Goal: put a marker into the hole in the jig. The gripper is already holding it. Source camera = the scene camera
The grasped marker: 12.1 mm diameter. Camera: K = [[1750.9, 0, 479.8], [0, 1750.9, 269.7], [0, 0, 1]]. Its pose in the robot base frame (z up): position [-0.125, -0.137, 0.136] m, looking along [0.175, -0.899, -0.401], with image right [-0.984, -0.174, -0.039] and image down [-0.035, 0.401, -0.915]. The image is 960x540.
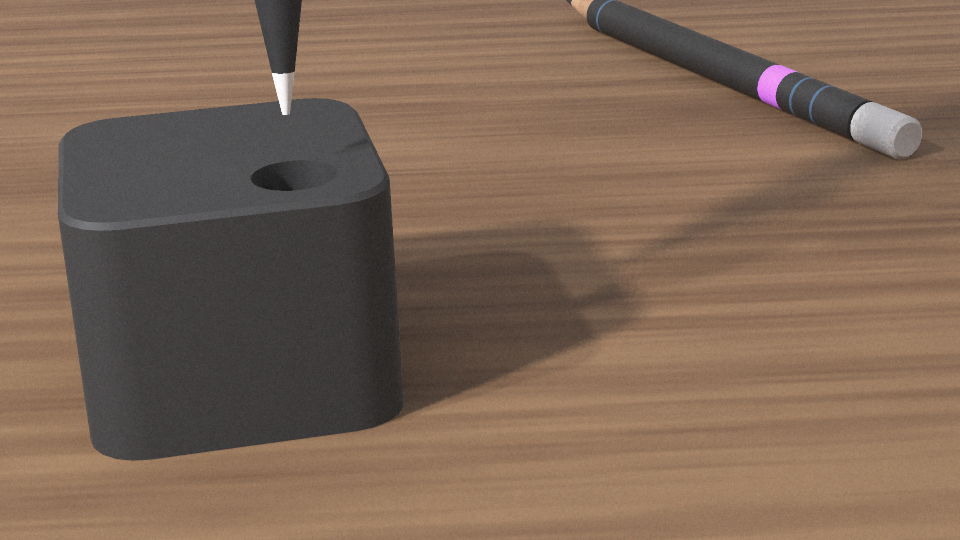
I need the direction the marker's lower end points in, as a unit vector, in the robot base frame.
[-0.01, 0.11, -0.99]
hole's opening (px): [294, 175]

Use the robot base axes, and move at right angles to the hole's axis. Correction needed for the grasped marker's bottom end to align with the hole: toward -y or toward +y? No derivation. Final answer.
+y

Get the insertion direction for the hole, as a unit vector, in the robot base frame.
[0.00, 0.00, -1.00]

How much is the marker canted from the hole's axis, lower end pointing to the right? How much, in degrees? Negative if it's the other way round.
-1
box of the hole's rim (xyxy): [250, 160, 337, 190]

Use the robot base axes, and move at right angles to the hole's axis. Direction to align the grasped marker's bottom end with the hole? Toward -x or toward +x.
-x

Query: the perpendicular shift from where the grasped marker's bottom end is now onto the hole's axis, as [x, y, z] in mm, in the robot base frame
[-2.1, 5.2, 0.0]
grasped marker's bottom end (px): [286, 114]
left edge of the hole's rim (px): [250, 178]
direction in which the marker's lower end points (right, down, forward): [0.03, 0.96, 0.29]
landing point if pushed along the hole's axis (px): [290, 163]

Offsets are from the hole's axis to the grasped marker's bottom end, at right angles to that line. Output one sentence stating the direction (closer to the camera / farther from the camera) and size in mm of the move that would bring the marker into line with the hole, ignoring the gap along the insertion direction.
Move it 5.5 mm closer to the camera.

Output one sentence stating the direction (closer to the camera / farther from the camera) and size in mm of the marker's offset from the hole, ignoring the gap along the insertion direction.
The marker is 5.5 mm farther from the camera.

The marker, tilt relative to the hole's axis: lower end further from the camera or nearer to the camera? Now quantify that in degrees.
nearer, 6°

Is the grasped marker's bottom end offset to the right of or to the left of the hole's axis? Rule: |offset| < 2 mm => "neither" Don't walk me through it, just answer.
neither

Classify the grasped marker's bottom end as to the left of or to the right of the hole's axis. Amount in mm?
left, 0.4 mm
